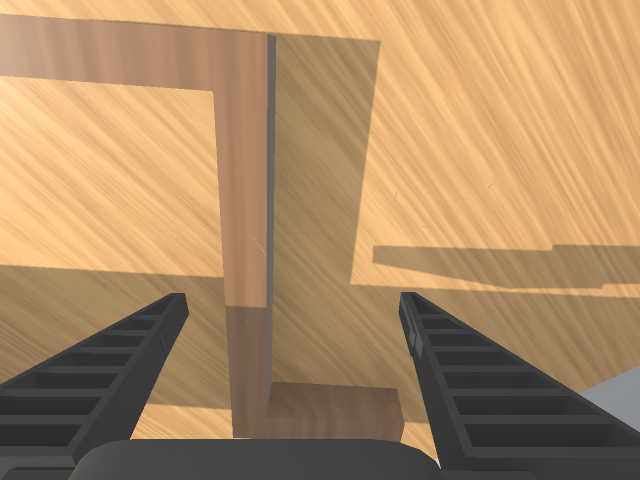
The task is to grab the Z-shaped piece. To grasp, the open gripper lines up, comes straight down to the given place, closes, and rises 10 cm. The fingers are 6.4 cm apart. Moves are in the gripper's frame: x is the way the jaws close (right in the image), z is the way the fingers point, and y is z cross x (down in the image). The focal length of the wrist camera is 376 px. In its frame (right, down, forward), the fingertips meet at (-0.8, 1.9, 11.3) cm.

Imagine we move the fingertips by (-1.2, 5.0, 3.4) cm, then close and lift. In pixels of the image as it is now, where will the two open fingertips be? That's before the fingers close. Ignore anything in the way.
(204, 349) and (349, 349)

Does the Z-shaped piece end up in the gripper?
Yes
